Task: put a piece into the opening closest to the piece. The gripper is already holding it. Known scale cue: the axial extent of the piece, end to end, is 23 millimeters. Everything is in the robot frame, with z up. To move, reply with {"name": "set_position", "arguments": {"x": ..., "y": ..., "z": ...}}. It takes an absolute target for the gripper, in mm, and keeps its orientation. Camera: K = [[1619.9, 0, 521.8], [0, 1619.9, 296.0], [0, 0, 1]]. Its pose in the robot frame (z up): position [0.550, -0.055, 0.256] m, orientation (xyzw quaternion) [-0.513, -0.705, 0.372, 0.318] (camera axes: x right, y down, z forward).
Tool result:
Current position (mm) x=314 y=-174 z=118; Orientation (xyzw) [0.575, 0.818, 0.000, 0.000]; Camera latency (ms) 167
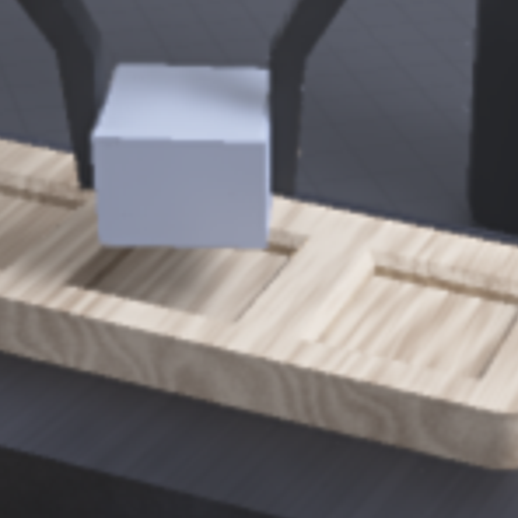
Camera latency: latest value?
167 ms

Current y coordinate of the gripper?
-174
